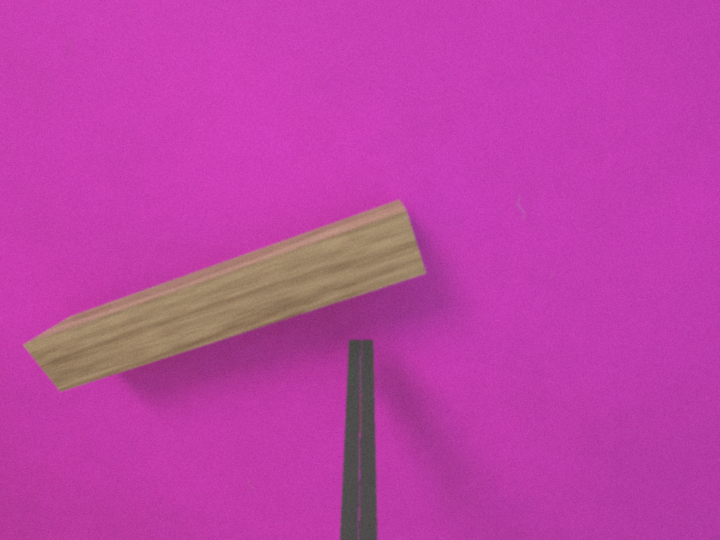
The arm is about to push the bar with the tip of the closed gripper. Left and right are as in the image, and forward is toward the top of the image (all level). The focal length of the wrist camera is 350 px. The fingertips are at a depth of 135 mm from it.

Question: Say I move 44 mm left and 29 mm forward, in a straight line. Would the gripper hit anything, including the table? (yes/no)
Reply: yes

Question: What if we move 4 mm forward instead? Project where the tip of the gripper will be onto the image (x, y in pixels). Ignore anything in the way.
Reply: (361, 344)

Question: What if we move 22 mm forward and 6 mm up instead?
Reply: (360, 310)

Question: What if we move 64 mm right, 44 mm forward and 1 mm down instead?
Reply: (548, 243)
